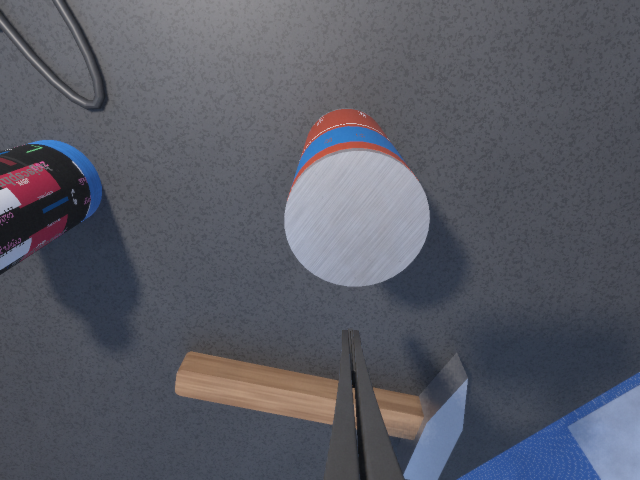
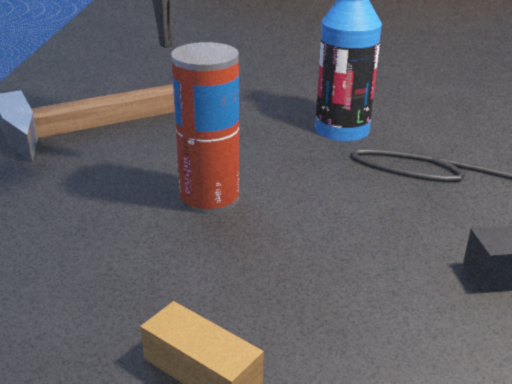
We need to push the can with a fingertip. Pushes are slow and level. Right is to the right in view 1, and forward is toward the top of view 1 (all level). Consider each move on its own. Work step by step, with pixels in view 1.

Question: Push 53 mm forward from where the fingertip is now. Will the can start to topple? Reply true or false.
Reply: Center of mass: (349, 176)
Path: (349, 336) to (354, 224)
The push is 125 mm up, and the edge of the base is 26 mm past the center of mass.
Tipping takes table friction over about 0.2, and most tables have more.
Answer: true

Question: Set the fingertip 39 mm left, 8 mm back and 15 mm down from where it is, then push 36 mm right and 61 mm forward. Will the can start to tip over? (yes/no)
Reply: Center of mass: (349, 176)
Path: (268, 330) to (346, 211)
The push is 110 mm up, and the edge of the base is 26 mm past the center of mass.
Tipping takes table friction over about 0.2, and most tables have more.
Answer: yes
